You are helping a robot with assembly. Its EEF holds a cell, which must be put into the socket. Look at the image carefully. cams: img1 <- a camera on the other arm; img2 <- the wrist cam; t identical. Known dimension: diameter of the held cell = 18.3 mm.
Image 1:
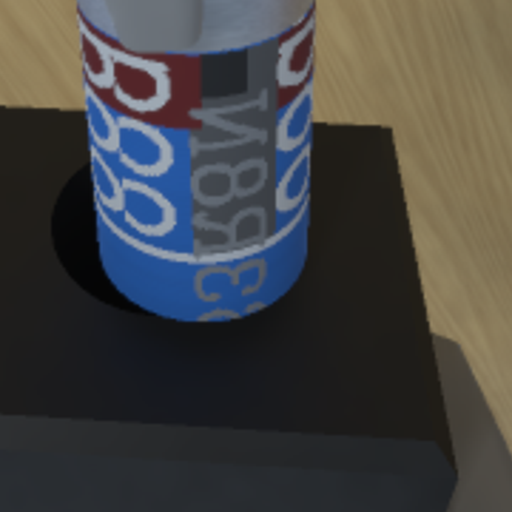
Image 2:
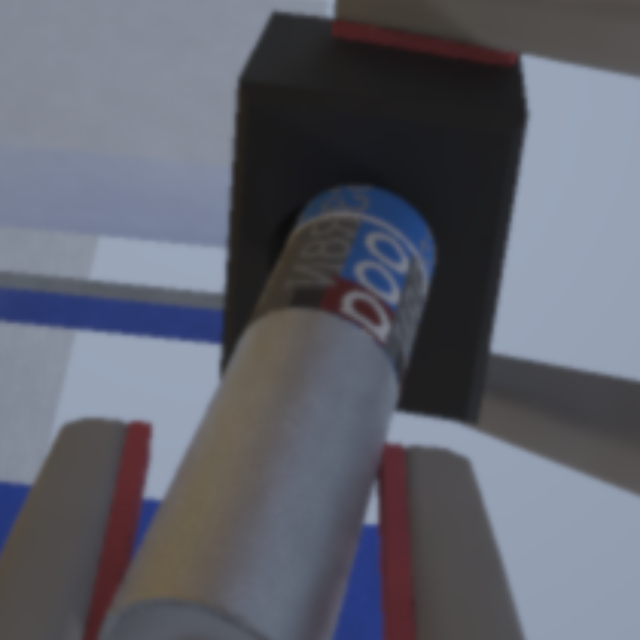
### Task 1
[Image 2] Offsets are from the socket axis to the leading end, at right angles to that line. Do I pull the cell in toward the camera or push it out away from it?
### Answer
Push it out away from the camera, 4 mm.
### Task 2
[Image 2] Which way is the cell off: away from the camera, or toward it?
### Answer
toward
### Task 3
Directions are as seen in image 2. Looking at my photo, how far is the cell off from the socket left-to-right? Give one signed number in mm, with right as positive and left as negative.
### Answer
+3 mm
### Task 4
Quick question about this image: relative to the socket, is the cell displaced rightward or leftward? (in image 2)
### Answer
It's displaced rightward.
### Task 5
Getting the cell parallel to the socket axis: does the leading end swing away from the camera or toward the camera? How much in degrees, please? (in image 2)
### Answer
Away, 5°
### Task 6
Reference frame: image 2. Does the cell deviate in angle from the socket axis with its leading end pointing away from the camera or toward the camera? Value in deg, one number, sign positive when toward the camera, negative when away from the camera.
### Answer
5
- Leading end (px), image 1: (202, 242)
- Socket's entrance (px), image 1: (158, 222)
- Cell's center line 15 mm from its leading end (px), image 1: (199, 107)
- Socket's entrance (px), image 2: (340, 263)
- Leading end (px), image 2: (364, 245)
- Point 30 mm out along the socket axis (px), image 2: (311, 405)
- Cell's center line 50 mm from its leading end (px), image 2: (254, 540)
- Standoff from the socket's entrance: 1 mm
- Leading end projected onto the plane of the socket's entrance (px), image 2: (365, 240)
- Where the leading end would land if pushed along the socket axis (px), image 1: (202, 251)
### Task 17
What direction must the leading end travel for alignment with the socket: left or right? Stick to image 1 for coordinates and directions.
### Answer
Left
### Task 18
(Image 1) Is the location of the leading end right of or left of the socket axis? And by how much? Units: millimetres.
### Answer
Right, 4 mm
